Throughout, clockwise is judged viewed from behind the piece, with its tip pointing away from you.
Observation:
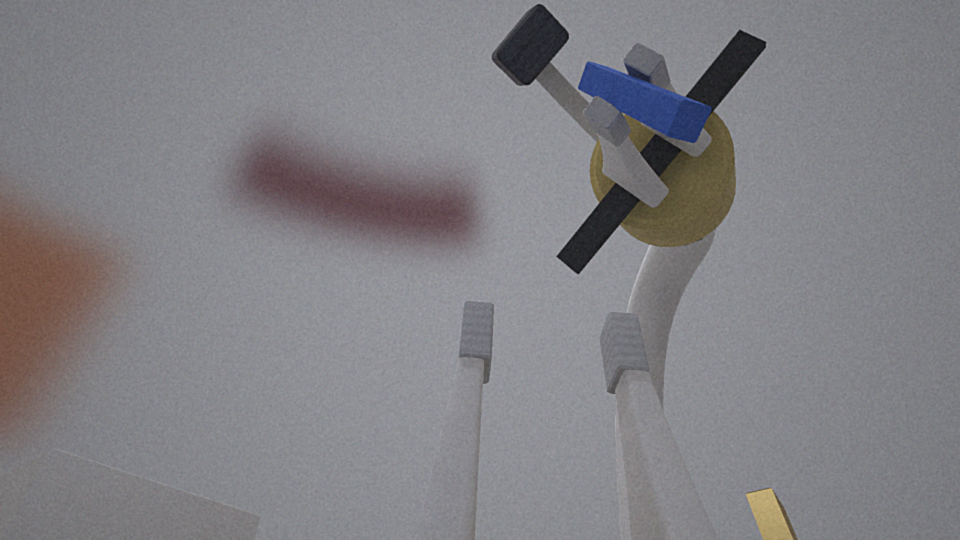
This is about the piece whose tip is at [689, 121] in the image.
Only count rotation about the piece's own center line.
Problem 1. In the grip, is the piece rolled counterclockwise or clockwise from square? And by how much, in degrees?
Clockwise, 24 degrees
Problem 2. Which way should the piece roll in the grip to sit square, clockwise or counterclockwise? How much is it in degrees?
Counterclockwise, 24 degrees
